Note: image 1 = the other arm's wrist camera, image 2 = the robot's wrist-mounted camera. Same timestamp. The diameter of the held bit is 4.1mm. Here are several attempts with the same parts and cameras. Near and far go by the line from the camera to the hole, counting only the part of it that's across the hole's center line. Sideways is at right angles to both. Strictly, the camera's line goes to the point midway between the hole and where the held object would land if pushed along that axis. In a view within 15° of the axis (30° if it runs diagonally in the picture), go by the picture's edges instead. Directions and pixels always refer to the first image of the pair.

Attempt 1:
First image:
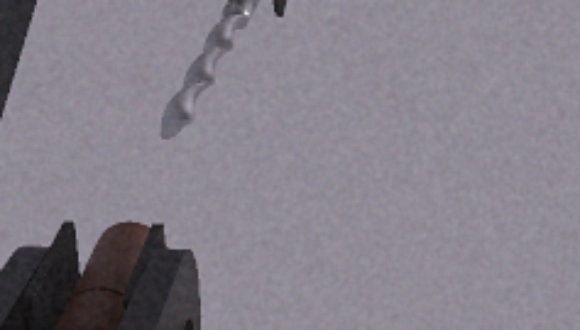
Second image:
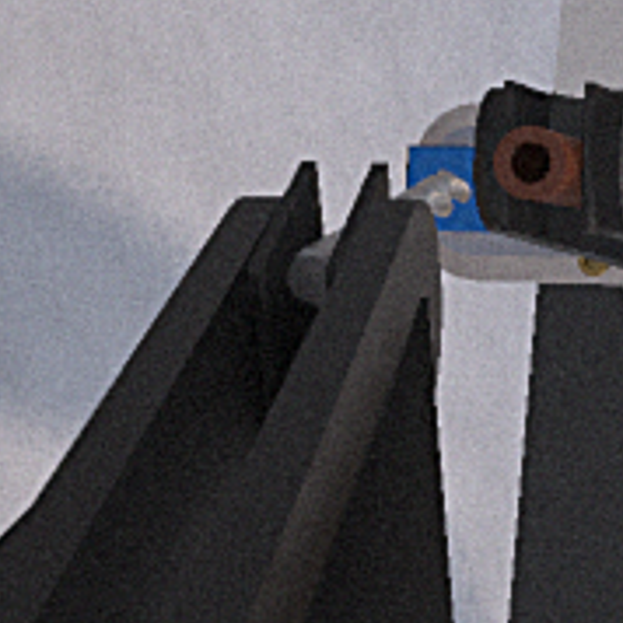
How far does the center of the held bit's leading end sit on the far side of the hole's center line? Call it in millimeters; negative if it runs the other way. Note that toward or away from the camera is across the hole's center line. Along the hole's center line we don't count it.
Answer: -3.6

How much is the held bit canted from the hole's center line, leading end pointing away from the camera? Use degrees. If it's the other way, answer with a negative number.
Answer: 11.4

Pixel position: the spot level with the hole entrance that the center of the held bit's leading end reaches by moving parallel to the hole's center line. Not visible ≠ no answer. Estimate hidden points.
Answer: (129, 222)

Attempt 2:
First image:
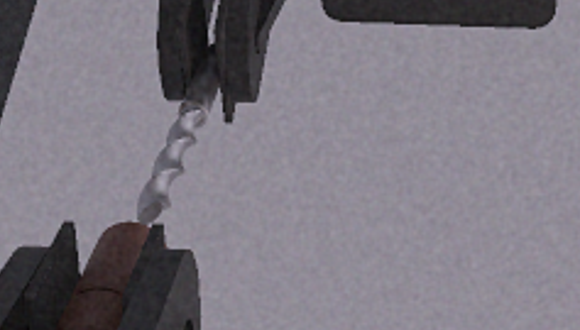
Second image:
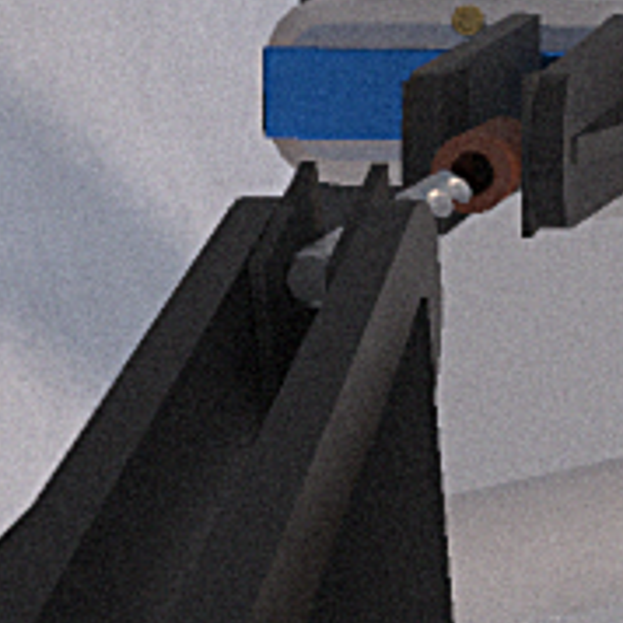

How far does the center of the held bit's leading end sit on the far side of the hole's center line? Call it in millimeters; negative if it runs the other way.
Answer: 0.0

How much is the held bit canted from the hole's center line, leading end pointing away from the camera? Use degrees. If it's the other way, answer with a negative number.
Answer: 0.0

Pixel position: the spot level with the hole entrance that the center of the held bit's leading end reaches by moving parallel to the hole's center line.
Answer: (132, 254)

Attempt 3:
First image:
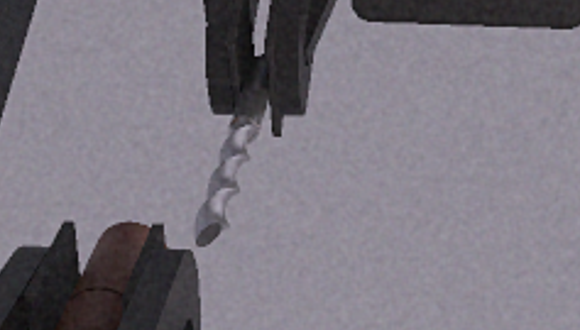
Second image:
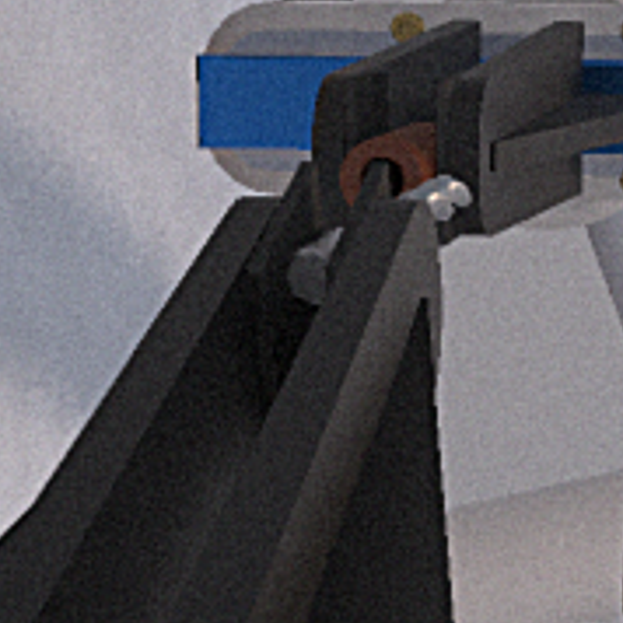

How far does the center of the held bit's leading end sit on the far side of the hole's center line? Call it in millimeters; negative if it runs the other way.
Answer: -3.4

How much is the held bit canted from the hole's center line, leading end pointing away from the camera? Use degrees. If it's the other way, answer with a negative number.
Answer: 0.0

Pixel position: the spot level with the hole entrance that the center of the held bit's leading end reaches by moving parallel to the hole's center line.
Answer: (202, 252)

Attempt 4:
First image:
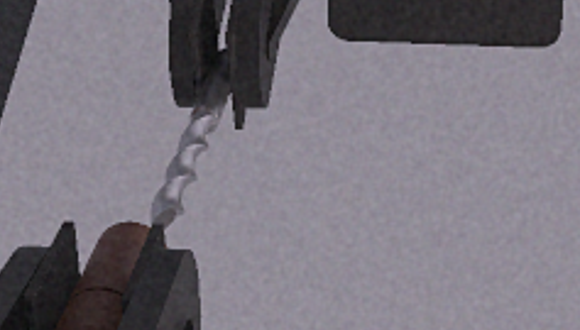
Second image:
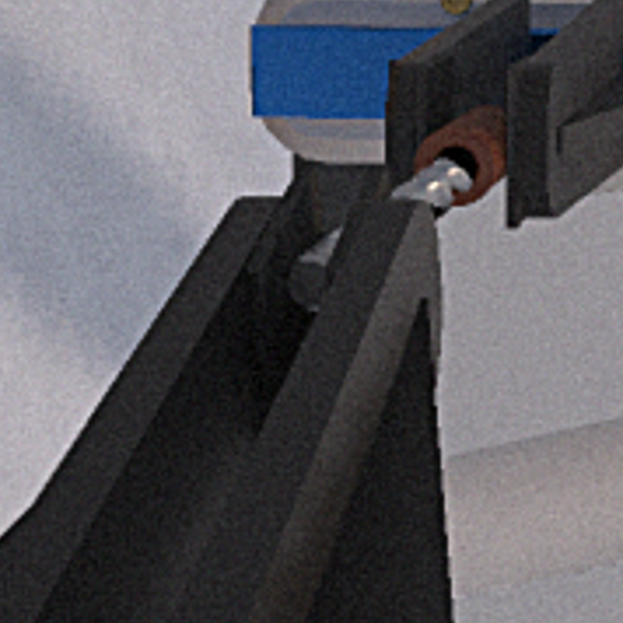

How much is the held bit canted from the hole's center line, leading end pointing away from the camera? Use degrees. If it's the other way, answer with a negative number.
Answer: 0.0

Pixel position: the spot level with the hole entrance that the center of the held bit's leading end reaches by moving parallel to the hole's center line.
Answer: (147, 259)

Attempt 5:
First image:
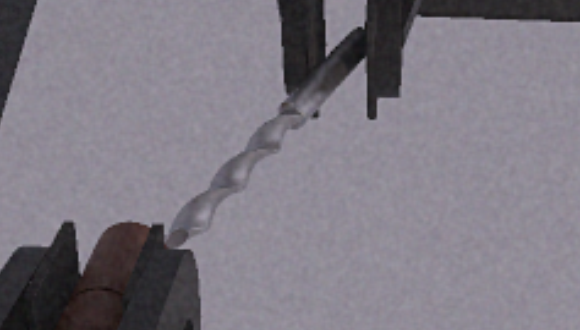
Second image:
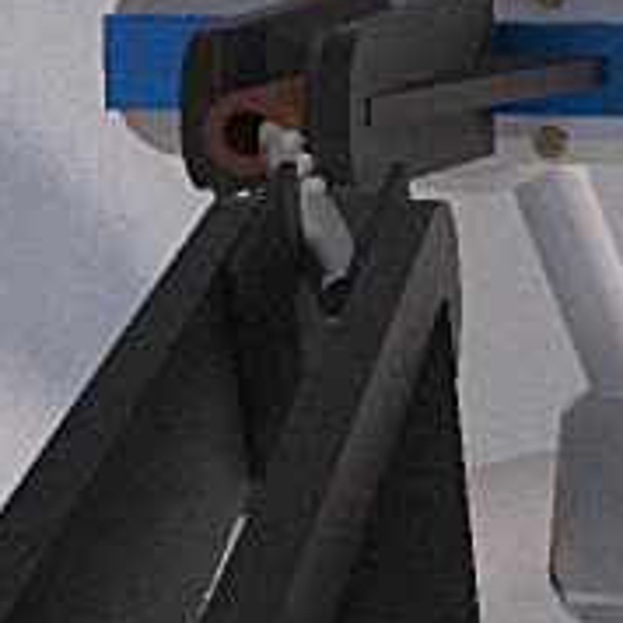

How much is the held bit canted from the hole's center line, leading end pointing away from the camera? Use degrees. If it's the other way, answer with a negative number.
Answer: 13.2

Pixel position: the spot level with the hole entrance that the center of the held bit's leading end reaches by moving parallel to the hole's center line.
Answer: (170, 255)

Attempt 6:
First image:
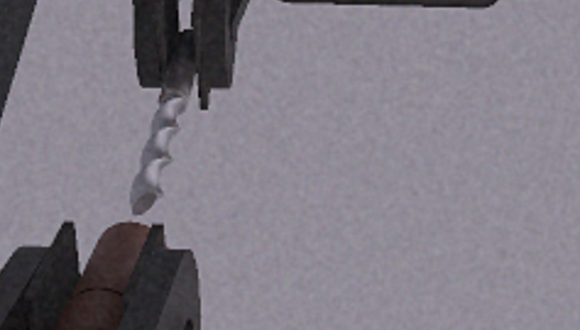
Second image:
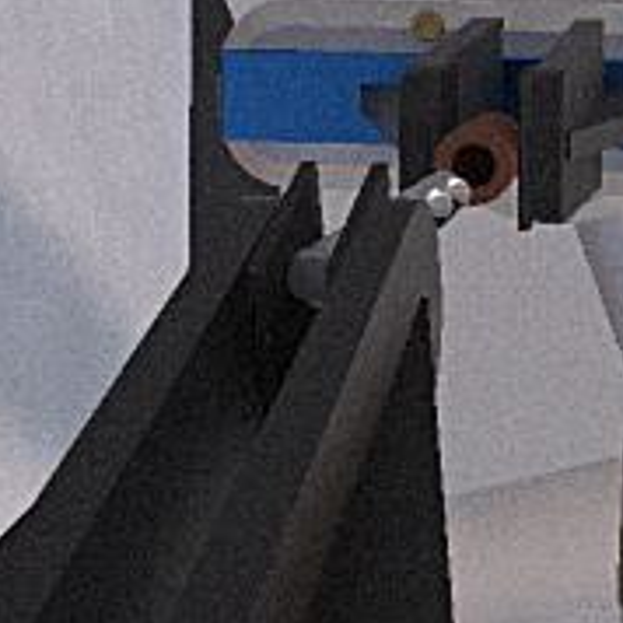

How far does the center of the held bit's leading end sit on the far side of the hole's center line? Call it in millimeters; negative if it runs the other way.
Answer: -0.5

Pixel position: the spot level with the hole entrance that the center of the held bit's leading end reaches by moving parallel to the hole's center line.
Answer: (125, 246)
